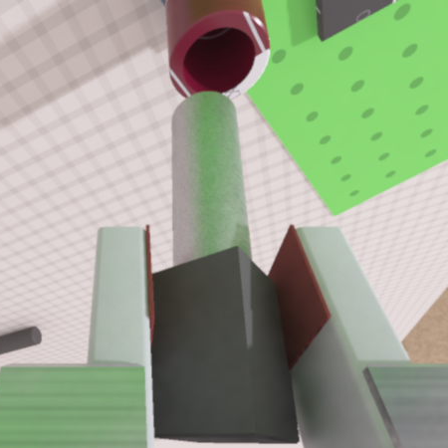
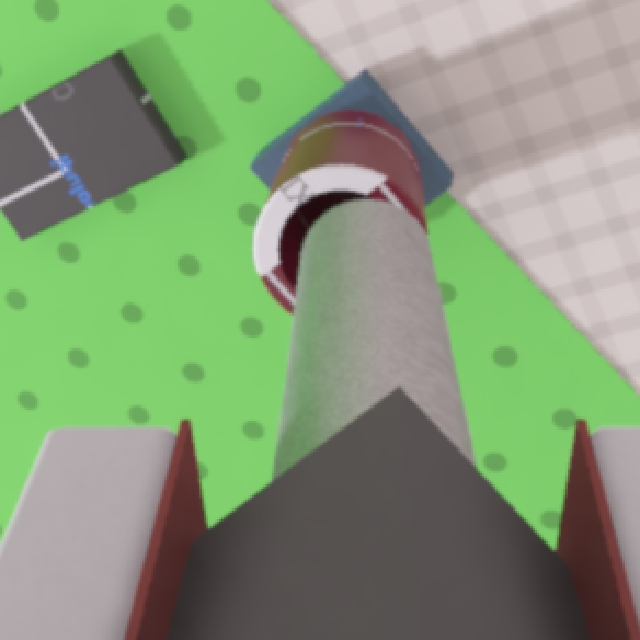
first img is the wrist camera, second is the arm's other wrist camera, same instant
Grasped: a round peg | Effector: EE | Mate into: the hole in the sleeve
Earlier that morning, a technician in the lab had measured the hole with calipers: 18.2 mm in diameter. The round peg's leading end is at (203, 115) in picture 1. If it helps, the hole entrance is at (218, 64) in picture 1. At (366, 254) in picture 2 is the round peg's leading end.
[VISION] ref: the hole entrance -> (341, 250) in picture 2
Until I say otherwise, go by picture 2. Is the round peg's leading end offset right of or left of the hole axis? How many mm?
Right, 3.4 mm
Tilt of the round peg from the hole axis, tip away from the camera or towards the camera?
Towards
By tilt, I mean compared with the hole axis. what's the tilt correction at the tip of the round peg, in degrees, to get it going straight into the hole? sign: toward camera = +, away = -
-2°
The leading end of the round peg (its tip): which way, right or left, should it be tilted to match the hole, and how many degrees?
Right, 2°
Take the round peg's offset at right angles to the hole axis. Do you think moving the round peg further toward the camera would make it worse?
Yes
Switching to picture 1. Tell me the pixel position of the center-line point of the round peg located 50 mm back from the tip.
(213, 293)
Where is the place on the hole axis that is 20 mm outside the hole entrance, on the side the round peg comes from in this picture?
(225, 124)
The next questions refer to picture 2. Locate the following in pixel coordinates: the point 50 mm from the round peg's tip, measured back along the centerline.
(379, 598)
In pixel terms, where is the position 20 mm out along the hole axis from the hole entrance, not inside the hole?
(333, 319)
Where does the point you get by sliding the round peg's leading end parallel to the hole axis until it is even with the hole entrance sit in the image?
(368, 218)
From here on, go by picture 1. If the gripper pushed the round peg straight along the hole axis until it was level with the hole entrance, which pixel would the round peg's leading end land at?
(200, 81)
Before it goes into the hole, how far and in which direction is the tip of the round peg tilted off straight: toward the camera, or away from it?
3° away from the camera
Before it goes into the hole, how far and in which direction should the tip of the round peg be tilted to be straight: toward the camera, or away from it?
3° toward the camera
